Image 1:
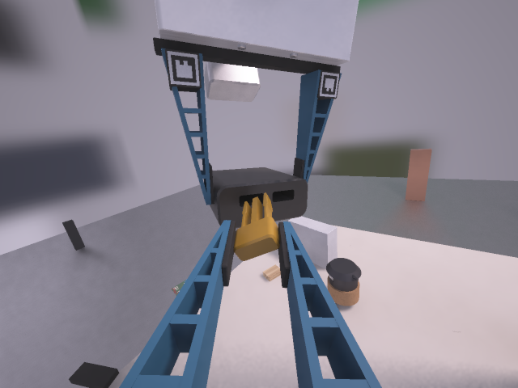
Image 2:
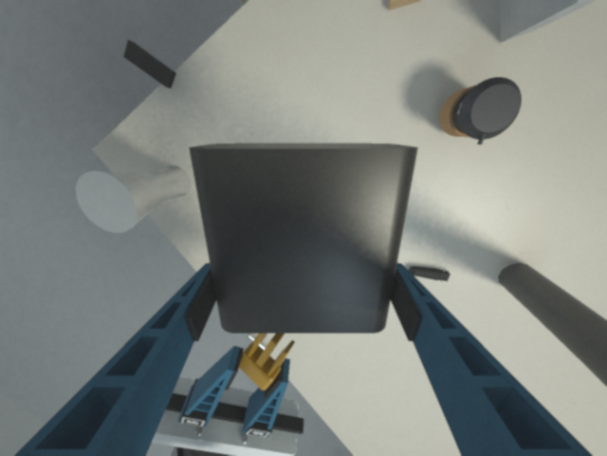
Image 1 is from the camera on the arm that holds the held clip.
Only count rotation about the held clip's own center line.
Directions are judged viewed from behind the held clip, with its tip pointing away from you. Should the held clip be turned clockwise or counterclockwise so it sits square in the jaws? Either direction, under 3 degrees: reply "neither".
clockwise
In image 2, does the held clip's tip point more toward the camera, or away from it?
toward
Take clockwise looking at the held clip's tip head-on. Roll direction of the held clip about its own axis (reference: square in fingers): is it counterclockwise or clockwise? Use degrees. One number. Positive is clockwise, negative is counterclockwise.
29
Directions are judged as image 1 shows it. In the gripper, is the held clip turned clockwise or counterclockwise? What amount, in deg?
counterclockwise, 29 degrees
